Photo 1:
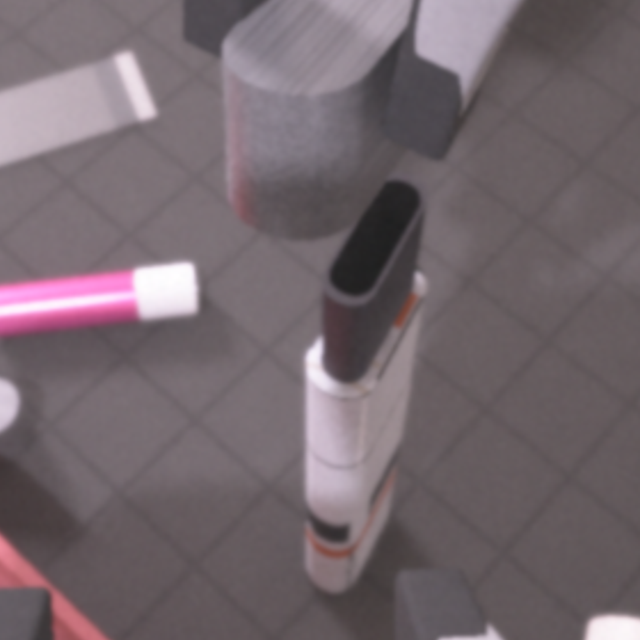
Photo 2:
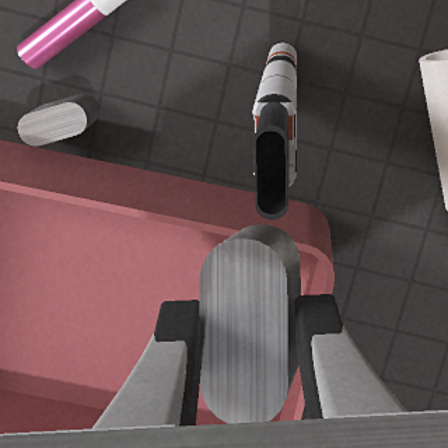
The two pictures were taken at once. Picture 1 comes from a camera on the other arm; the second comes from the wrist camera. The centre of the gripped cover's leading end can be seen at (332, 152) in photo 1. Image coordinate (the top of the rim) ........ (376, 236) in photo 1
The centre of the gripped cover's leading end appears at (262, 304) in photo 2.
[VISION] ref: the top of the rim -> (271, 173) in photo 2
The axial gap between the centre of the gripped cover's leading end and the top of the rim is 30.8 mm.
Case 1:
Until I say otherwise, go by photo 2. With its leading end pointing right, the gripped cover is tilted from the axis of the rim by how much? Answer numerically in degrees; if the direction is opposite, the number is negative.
9
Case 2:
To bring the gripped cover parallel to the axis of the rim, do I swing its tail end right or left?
right
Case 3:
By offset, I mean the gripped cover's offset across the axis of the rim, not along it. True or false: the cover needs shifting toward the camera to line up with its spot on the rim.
True
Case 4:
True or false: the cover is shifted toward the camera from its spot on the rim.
False
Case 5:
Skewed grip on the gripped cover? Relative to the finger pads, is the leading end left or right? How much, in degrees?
11° right
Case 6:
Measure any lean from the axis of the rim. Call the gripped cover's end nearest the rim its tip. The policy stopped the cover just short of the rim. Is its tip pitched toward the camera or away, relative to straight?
Its tip is pitched away from the camera.
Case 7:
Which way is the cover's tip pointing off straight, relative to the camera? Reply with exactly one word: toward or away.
away
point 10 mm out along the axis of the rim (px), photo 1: (380, 188)
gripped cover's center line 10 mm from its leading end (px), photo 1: (335, 59)
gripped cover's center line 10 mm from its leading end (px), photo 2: (250, 322)
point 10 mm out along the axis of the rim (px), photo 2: (269, 190)
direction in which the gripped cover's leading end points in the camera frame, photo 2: [0.14, 0.04, 0.99]
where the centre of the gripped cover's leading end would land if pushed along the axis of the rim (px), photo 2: (270, 228)
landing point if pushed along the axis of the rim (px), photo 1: (327, 312)
